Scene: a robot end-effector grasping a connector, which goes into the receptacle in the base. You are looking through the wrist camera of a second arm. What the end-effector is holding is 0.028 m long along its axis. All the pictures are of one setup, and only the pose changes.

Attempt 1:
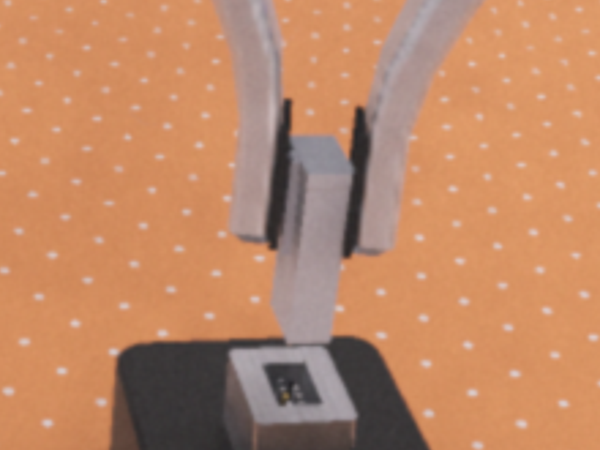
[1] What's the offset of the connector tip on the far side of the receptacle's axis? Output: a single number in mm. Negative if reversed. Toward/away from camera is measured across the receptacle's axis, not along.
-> 0.0
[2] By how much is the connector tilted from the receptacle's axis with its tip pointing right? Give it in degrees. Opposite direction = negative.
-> 0
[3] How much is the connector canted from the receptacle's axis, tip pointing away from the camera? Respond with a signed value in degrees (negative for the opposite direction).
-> 0
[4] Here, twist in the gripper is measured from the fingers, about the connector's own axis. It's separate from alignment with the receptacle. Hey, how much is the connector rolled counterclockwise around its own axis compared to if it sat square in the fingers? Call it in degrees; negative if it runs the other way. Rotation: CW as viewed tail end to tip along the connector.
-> 16
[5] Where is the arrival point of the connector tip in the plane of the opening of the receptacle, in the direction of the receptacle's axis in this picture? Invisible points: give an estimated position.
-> (292, 383)
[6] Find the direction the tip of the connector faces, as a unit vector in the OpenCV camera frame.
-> [-0.08, 0.87, 0.49]
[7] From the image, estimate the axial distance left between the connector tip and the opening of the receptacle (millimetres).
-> 10.5 mm

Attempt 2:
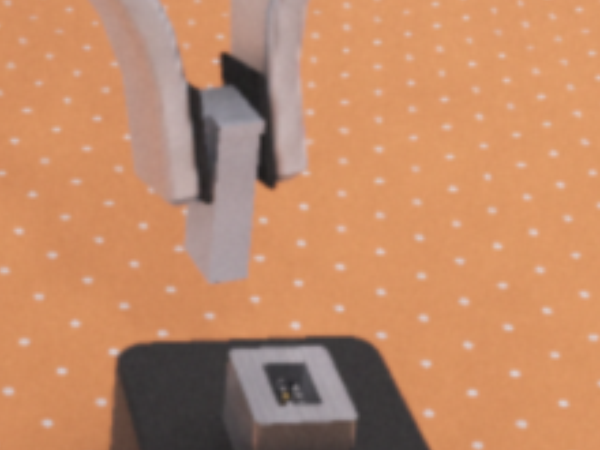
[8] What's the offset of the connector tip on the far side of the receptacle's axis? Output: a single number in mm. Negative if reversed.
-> 18.9
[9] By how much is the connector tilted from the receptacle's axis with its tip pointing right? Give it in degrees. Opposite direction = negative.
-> 1
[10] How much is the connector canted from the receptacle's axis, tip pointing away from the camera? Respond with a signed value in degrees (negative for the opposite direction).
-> 3
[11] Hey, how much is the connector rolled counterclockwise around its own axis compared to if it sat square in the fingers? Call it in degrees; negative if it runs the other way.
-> 0
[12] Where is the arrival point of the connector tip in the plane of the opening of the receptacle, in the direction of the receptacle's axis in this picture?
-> (210, 309)
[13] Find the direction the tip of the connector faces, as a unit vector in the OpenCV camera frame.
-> [-0.05, 0.85, 0.53]
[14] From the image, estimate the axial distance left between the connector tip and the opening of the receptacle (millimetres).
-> 8.4 mm

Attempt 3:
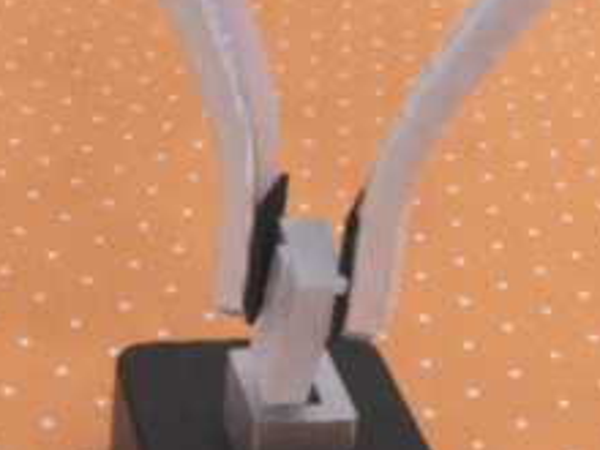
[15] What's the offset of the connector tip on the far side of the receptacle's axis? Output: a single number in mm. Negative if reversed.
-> -1.3
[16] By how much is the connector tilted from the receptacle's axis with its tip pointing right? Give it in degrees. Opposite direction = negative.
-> -6
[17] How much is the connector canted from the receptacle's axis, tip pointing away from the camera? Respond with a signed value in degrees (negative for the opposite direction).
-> 18
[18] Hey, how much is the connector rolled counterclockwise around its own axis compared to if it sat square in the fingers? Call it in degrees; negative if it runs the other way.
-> 25
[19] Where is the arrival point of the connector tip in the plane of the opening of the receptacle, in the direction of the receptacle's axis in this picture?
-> (275, 386)
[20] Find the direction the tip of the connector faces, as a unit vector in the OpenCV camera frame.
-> [-0.14, 0.67, 0.73]
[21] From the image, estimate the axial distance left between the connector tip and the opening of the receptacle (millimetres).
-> 1.8 mm

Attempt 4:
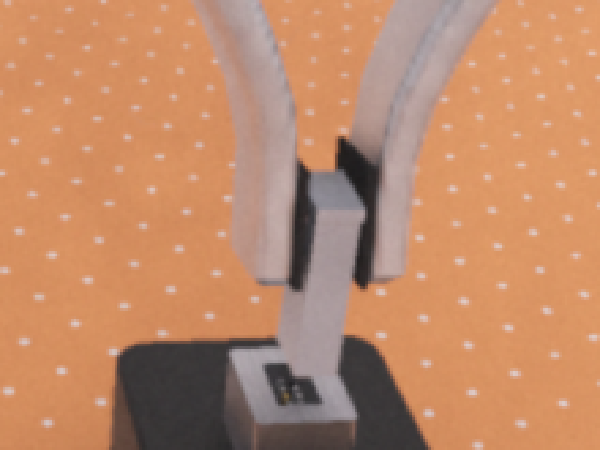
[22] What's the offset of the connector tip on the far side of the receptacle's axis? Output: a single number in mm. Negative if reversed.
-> -0.2
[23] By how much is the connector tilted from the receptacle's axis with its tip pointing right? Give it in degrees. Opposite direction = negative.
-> -1
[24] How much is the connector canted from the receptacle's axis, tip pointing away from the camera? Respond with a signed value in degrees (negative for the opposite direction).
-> -1
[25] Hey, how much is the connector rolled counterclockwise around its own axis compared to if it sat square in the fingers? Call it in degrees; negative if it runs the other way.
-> 0
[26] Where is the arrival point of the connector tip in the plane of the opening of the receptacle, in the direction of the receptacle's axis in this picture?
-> (302, 385)
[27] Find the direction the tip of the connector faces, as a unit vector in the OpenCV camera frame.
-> [-0.09, 0.88, 0.48]
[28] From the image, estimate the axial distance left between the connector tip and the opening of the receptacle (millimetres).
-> 5.0 mm

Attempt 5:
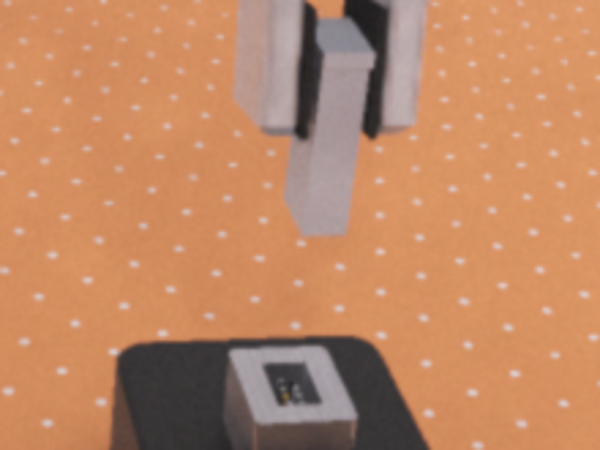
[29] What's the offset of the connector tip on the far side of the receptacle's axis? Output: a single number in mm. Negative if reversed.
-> 0.2
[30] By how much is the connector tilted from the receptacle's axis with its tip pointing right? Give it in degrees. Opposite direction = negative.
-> 0
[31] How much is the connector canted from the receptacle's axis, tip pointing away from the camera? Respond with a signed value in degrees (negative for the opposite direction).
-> 0
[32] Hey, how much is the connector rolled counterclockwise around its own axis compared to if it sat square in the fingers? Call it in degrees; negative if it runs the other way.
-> 0
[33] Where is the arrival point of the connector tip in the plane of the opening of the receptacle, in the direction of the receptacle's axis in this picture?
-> (292, 383)
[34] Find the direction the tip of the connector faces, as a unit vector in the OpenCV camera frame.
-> [-0.08, 0.87, 0.49]
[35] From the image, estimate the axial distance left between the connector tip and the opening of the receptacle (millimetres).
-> 28.4 mm

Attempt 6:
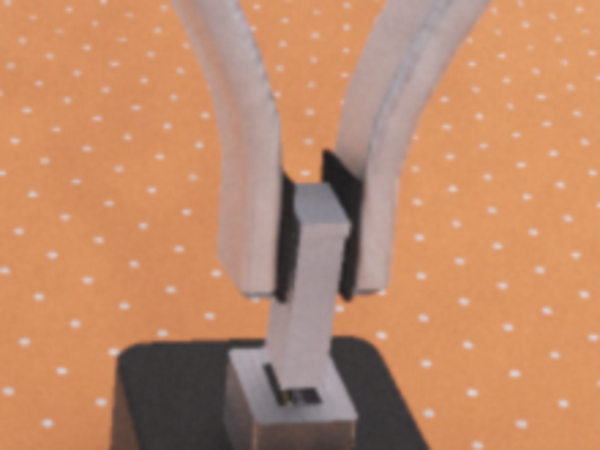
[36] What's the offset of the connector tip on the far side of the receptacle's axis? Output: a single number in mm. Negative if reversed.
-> 0.0
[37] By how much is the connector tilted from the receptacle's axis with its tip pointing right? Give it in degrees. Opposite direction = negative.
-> 0
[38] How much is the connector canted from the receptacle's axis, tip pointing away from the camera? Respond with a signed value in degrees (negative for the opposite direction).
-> 0
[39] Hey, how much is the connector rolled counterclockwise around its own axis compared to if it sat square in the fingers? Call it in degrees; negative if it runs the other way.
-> 0
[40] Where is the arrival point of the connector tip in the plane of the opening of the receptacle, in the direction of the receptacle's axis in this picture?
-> (291, 383)
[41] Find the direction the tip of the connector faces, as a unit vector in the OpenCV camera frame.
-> [-0.08, 0.87, 0.49]
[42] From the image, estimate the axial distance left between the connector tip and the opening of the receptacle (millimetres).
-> 2.7 mm

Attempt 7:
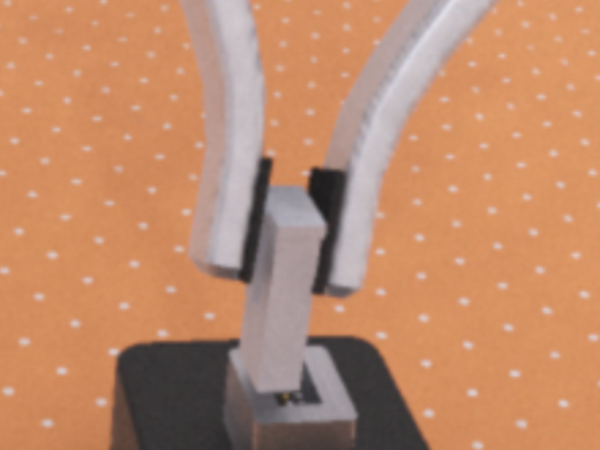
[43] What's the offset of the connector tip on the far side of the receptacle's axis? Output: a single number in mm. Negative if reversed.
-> -1.6
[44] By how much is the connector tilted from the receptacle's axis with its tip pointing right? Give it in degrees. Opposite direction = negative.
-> -1
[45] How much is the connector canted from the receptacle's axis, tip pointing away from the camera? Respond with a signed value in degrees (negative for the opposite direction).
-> -1
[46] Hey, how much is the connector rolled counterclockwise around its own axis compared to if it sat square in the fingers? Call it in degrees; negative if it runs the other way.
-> 9
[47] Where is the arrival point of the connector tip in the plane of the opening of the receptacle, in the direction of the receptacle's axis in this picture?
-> (266, 386)
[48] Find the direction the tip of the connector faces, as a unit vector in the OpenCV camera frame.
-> [-0.09, 0.87, 0.48]
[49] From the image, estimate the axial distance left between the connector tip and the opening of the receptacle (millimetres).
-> 2.5 mm

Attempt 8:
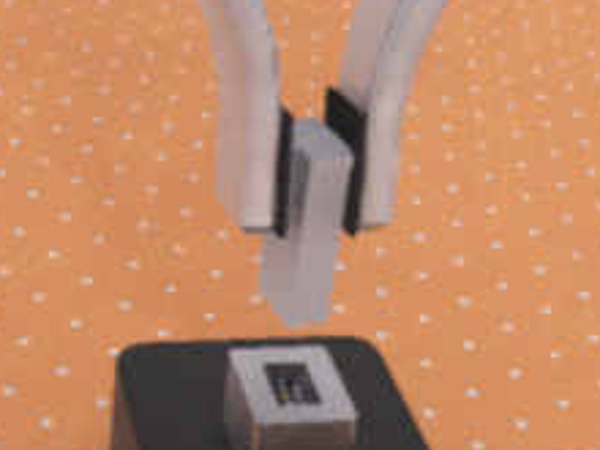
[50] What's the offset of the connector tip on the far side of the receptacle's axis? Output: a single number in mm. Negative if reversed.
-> 3.2
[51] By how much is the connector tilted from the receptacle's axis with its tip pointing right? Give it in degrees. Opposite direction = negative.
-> -1
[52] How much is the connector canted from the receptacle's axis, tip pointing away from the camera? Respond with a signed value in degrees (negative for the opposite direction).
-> 1
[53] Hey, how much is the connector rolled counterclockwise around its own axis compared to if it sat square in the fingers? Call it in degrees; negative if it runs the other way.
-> 13
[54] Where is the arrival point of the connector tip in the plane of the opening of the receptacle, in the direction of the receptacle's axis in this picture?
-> (283, 371)
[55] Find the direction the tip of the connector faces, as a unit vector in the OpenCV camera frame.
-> [-0.09, 0.86, 0.50]
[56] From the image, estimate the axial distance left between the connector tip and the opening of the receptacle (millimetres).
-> 11.5 mm
